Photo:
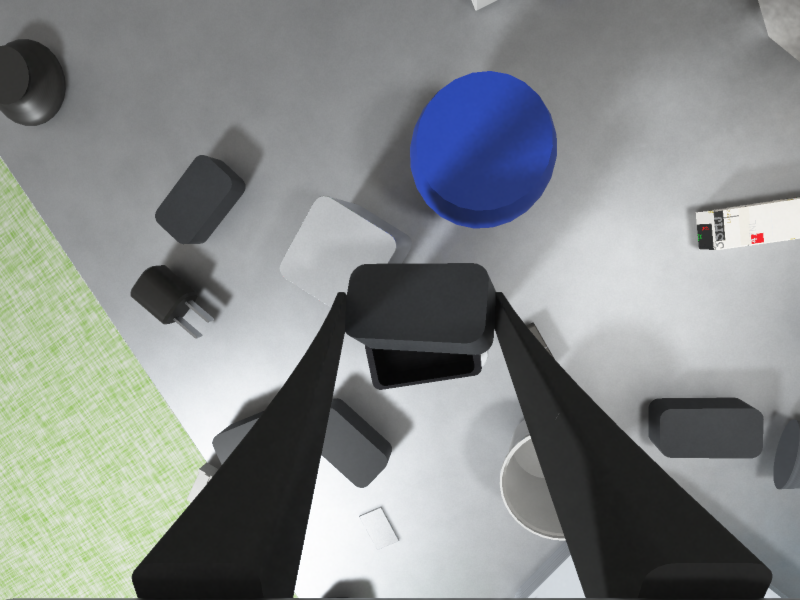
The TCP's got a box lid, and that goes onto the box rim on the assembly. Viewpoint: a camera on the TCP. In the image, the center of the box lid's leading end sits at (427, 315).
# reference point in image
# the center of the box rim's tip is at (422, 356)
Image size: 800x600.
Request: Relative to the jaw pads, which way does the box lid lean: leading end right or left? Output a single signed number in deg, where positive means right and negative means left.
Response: +19

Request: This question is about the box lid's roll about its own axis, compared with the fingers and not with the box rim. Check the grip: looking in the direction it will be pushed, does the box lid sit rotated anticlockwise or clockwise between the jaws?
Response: It sits rotated clockwise between the jaws.

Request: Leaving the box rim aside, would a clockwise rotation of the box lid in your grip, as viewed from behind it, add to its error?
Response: Yes

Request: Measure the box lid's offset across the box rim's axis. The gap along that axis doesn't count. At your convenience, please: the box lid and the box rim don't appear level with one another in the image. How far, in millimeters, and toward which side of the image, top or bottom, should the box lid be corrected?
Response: Toward the bottom, 18 mm

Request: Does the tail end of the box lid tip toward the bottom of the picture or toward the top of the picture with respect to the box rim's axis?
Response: Up

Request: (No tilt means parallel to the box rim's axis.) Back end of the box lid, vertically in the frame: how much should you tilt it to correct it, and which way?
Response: 25°, down

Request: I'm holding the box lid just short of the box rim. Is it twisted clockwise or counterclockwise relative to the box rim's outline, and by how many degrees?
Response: Clockwise, 13 degrees.

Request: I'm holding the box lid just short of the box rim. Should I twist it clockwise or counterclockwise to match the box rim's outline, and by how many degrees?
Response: Counterclockwise, 13 degrees.
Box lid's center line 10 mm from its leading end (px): (418, 307)
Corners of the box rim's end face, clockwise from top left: (363, 339), (473, 320), (483, 374), (374, 391)
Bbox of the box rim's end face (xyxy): [363, 320, 483, 391]
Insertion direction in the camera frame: [0.14, -0.13, 0.98]
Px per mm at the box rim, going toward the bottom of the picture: 2.5
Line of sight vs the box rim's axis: 15°
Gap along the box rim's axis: 11 mm
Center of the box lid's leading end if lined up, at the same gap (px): (419, 364)
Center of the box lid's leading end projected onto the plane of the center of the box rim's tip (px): (429, 310)
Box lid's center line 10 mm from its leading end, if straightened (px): (424, 320)
